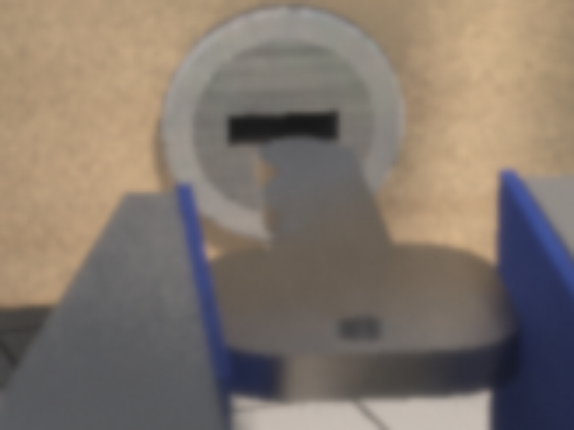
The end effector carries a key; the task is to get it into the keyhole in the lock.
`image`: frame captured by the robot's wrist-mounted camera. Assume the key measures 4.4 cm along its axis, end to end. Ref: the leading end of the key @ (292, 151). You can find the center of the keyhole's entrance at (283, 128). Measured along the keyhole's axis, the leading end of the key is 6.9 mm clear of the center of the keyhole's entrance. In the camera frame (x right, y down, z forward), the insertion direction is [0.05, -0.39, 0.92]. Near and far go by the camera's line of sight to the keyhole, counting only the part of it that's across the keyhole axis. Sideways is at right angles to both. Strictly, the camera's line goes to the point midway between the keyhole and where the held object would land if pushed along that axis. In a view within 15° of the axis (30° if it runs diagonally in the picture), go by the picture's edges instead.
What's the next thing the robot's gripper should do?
It's lined up and straight, so push it straight in.
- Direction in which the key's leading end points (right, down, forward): [0.05, -0.39, 0.92]
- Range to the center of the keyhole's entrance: 18.8 cm
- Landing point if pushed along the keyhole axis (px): (283, 125)
